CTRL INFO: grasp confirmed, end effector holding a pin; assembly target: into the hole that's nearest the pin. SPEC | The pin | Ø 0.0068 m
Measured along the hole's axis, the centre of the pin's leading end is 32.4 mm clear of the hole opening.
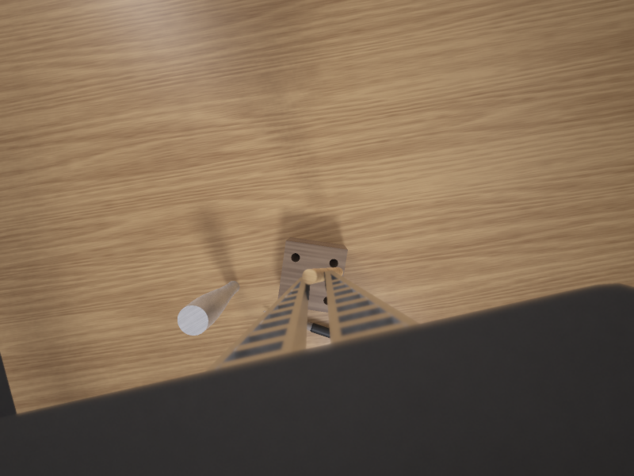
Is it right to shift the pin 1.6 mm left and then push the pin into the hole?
No. Swing the pin's rear end 14° right and 10° down in the image, pivoting on its leading end. Then make that move, and guide it straight in.

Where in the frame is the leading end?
[338, 272]

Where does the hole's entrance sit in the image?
[333, 263]

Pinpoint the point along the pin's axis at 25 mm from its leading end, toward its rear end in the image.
[330, 273]

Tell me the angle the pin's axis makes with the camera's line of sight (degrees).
11

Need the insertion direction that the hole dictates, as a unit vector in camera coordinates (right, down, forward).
[0.01, -0.09, 1.00]

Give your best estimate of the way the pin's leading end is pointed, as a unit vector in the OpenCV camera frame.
[0.26, 0.10, 0.96]

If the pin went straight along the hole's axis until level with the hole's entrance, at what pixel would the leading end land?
[335, 263]
